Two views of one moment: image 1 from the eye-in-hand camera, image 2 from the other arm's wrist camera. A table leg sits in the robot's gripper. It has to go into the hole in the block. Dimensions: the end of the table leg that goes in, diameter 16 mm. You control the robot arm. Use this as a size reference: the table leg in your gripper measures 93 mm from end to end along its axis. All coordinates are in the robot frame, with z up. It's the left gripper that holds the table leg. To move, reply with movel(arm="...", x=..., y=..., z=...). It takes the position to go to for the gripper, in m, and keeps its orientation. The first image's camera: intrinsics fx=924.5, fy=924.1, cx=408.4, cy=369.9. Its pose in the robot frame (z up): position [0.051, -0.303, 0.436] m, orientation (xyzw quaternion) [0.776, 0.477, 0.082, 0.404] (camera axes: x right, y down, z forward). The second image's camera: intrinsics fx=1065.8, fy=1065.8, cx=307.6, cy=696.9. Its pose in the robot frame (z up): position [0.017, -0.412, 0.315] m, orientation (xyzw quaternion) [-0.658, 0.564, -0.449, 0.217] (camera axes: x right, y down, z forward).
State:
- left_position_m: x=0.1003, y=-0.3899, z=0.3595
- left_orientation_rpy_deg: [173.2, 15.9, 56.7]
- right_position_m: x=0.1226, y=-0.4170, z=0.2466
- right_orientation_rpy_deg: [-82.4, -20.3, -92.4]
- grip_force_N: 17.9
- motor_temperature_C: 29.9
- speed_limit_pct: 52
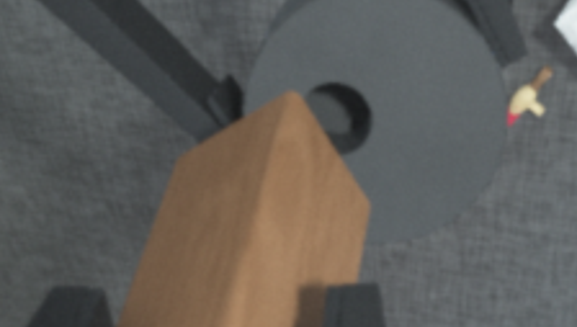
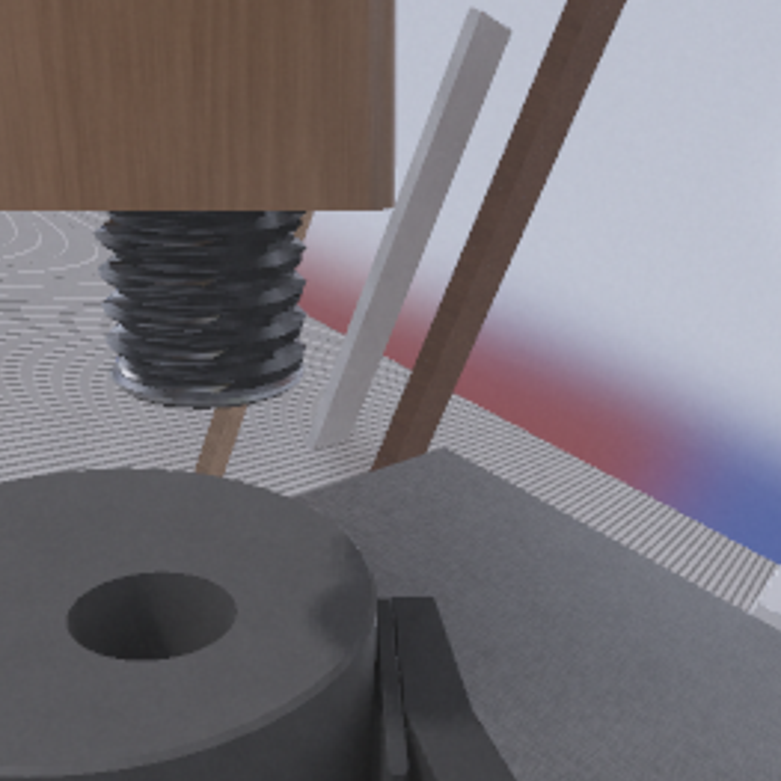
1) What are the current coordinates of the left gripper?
x=0.1003, y=-0.3899, z=0.3595

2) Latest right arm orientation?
[-82.4, -20.3, -92.4]
